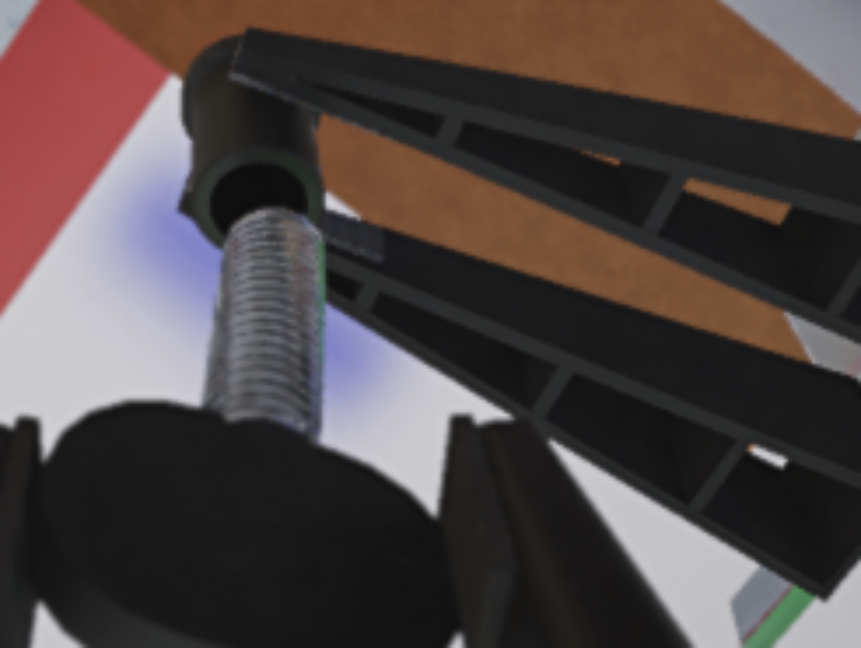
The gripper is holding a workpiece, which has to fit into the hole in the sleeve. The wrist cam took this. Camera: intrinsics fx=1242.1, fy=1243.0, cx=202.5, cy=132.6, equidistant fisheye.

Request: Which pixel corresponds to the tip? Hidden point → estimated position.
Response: (274, 249)
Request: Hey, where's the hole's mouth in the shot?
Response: (258, 205)
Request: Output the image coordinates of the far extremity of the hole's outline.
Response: (262, 246)
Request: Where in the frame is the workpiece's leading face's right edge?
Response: (324, 247)
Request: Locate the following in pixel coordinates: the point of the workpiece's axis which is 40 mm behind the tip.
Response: (248, 554)
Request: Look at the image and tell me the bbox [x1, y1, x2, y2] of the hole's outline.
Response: [209, 162, 307, 246]
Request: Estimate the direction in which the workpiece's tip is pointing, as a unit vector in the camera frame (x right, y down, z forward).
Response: [0.09, -0.46, 0.88]
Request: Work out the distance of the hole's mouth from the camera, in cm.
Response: 13.1 cm
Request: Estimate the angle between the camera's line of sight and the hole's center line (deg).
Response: 31°
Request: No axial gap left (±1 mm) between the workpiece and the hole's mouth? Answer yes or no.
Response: no
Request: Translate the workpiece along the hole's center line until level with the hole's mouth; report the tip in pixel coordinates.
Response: (269, 187)
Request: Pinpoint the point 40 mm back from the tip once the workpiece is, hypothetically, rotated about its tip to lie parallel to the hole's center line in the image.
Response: (301, 558)
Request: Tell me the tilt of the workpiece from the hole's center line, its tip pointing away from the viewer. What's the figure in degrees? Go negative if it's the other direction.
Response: 1
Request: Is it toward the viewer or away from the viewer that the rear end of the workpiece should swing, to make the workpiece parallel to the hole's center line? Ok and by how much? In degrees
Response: away, 1°
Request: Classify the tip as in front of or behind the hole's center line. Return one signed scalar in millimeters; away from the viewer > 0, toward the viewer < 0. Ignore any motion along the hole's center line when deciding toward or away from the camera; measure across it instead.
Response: -2.1
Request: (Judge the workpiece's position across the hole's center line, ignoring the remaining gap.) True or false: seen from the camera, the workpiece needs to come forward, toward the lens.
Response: False
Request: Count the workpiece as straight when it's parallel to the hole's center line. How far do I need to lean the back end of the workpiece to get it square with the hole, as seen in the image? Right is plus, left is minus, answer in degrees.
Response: 5°
